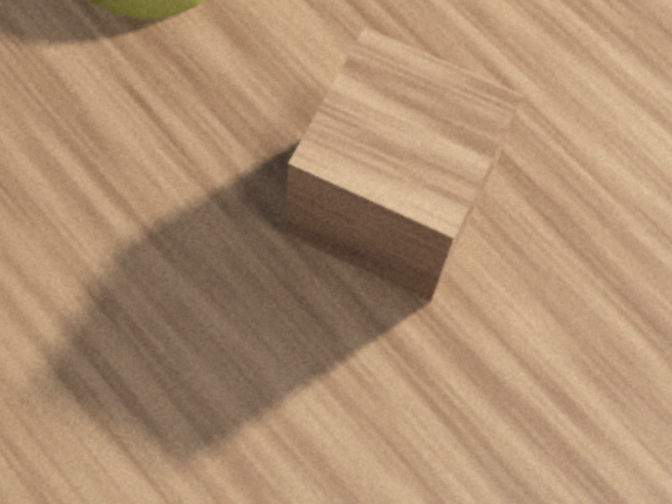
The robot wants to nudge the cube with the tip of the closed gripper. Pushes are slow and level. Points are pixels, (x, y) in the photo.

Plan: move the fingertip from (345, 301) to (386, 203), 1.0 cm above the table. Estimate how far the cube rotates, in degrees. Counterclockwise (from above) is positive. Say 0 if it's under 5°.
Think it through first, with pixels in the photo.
In the photo, it goes mostly up.
The center of mass is at (398, 168). Projected to the push's height, it's at (393, 190).
The push's line passes through the center of mass.
Pushing up, through the center of mass, slides it with almost no turn.
Answer: 0
